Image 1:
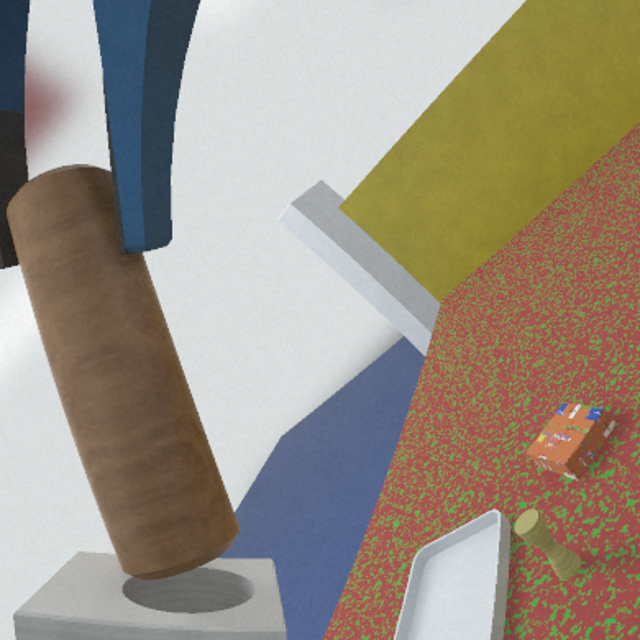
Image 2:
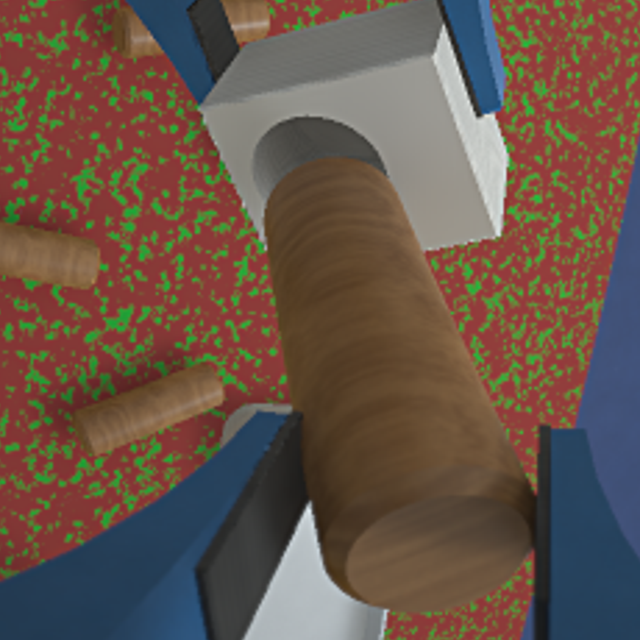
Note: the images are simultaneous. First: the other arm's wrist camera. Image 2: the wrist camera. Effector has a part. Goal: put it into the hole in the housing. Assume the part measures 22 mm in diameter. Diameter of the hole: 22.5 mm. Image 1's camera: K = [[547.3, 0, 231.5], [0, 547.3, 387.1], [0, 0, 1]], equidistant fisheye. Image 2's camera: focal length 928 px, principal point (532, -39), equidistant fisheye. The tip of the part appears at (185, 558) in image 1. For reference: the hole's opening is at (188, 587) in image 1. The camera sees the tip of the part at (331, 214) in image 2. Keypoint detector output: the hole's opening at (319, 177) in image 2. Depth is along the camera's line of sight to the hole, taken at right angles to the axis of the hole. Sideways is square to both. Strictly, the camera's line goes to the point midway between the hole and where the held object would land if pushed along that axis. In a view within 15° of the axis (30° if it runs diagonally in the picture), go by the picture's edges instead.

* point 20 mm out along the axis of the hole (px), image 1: (189, 471)
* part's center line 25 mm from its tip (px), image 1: (135, 424)
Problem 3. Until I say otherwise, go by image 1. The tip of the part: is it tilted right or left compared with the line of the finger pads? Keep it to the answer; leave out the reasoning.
right
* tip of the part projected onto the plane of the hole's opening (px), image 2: (336, 201)
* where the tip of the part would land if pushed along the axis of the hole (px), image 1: (185, 578)
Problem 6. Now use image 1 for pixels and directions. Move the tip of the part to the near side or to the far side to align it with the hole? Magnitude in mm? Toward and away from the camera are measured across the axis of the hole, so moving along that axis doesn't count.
5.0 mm to the near side
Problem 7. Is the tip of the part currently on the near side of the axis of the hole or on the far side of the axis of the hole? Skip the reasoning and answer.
far side
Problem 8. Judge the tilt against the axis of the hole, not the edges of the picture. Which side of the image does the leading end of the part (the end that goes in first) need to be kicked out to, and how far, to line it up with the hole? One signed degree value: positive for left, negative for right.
20°
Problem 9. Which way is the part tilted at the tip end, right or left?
Right
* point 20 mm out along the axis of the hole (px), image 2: (288, 251)
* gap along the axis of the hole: 3.7 mm
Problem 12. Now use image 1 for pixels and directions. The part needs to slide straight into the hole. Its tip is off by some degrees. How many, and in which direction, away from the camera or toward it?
3 degrees, toward the camera.
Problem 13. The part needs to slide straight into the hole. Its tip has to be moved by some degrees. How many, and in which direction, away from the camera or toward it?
3 degrees, away from the camera.
